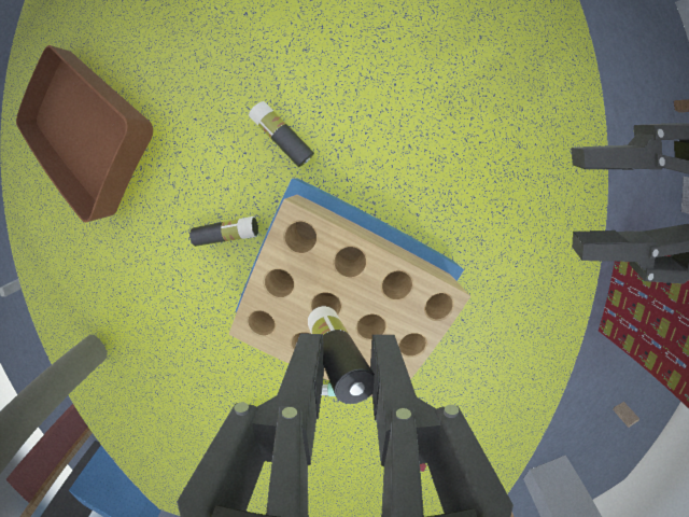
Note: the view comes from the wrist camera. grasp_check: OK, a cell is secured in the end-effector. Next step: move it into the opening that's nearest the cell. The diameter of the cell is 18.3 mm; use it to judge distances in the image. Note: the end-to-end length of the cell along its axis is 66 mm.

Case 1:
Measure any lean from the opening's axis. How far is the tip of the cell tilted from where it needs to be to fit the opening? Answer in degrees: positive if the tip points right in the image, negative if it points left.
-16°

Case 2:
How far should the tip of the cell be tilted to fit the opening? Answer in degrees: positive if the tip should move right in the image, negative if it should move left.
+16°

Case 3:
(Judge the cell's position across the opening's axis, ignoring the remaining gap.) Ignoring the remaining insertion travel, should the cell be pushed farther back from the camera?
Yes.

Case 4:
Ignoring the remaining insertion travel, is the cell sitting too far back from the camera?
No.

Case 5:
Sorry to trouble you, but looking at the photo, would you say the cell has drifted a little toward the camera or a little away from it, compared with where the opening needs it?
toward

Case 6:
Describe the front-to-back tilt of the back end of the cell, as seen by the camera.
Leaning toward the camera

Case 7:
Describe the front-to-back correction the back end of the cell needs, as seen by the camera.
Leaning away from the camera
